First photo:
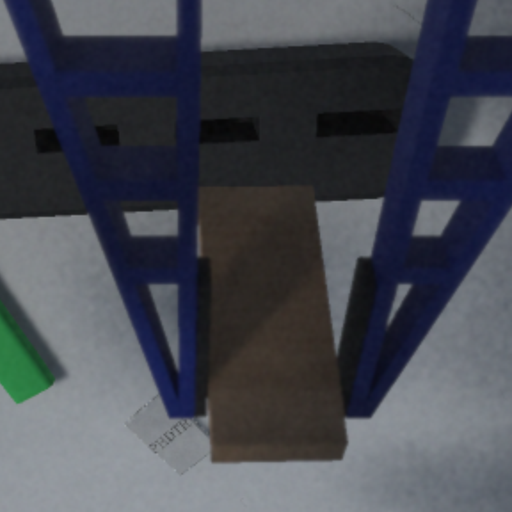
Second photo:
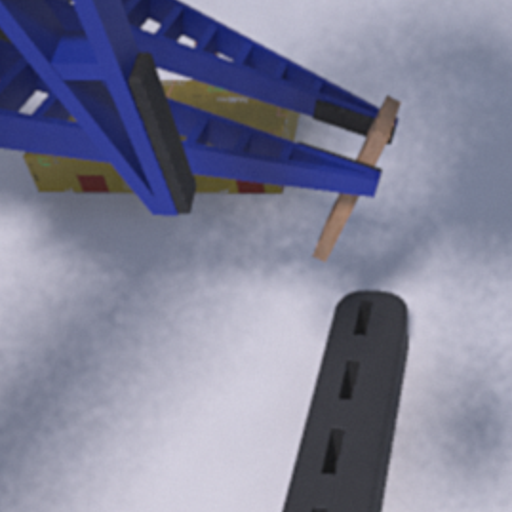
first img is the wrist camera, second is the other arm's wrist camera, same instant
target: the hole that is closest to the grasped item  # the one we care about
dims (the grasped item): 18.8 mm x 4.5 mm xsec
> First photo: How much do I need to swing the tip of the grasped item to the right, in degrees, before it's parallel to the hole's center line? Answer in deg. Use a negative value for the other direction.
+1

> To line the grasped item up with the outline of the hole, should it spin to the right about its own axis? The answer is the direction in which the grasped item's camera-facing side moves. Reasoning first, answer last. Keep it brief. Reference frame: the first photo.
Across its tip, its midline runs from [198, 197] to [310, 196]
Matched to the hole, that would run from [198, 199] to [311, 193]
So it's rolled about 3° to the right
Answer: No

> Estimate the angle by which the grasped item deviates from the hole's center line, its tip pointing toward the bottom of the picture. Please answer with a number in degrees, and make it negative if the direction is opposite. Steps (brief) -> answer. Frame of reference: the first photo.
Tip at [254, 196]
50 mm back along its center line: [278, 453]
If it were straight, that would be at [290, 320]
The difference has a component of 151.1 px toward the bottom of the picture
At about 7.01 px/mm, that's 151.1 / 7.01 = 21.6 mm
Its tail end leans asin(21.6 / 50) = 26° that way, so its tip points toward the top of the picture
Answer: -26

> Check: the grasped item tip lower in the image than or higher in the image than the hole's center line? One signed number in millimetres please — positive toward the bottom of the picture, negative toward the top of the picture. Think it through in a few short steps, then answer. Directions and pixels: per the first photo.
Tip at [254, 196], hole at [217, 131]
Gap along the axis ≈ 63.1 mm
Pushed straight in, it lands at [231, 115]
Its miss has a component of 15.4 px toward the top of the picture
Scale that way ≈ 4.93 px/mm
Offset = 15.4 / 4.93 = 3.1 mm
Answer: -3.1

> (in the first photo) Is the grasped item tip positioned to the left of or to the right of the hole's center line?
Right

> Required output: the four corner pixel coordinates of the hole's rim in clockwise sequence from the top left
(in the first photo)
[175, 121], [259, 117], [259, 140], [176, 145]

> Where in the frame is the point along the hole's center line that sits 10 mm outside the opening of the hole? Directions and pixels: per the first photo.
[220, 141]

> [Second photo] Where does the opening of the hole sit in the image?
[349, 379]

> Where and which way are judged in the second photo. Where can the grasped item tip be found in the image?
[326, 240]

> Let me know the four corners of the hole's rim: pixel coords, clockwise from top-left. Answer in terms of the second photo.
[347, 359], [360, 360], [351, 399], [338, 398]

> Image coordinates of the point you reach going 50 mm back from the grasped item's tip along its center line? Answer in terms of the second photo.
[387, 116]

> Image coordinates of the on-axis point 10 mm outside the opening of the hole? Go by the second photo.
[347, 361]

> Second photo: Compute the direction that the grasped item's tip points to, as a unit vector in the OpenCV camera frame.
[-0.43, 0.56, 0.71]

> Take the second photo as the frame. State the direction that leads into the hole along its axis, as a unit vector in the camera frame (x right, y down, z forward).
[-0.01, 0.66, 0.75]

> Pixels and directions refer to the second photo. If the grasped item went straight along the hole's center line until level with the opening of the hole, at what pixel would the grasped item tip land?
[342, 372]
